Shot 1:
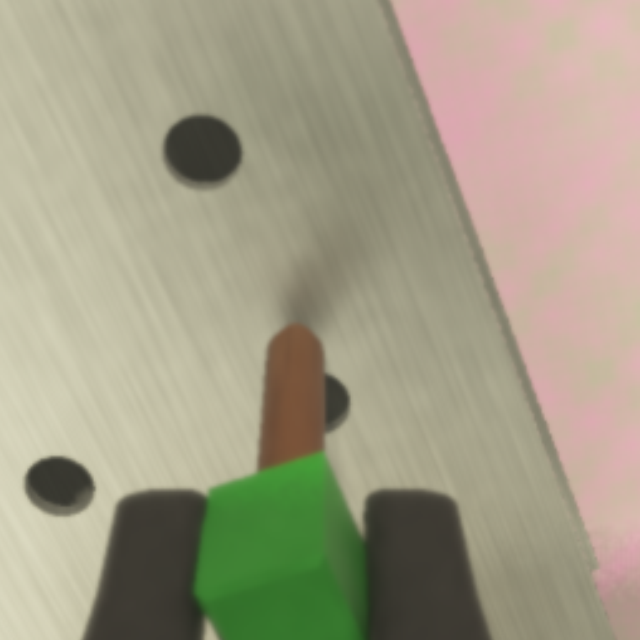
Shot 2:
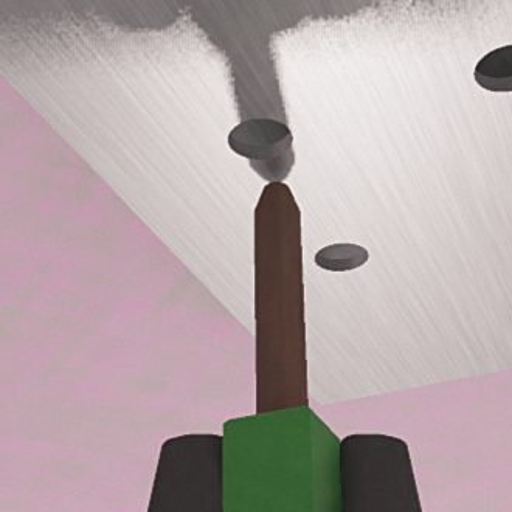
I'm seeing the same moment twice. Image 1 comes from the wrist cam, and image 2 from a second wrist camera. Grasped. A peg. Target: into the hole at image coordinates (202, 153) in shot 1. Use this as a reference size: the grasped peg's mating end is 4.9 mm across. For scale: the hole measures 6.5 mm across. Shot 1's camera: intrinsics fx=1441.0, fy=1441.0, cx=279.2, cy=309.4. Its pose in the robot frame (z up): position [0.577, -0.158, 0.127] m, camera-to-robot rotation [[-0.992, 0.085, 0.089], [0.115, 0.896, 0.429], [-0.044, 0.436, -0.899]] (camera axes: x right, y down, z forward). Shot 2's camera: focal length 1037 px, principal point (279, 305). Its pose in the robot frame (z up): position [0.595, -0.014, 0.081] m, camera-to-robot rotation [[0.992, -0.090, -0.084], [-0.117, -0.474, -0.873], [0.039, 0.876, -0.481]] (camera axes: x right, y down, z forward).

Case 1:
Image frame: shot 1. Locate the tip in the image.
(295, 337)
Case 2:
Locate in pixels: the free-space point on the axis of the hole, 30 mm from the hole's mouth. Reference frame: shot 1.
(157, 316)
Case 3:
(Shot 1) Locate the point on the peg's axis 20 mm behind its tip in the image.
(290, 463)
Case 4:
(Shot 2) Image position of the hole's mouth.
(341, 257)
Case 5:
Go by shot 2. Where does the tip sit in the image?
(276, 189)
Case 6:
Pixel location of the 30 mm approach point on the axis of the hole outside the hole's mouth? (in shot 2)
(360, 502)
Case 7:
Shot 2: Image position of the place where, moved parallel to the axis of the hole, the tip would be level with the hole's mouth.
(276, 180)
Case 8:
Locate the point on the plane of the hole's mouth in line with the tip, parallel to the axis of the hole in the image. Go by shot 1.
(296, 331)
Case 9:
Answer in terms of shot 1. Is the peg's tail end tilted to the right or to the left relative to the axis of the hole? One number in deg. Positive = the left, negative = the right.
-1
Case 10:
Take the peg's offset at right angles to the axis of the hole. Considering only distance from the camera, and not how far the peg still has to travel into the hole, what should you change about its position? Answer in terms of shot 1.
Move it closer to the camera
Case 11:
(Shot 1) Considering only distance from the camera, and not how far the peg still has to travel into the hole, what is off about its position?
It is too far from the camera
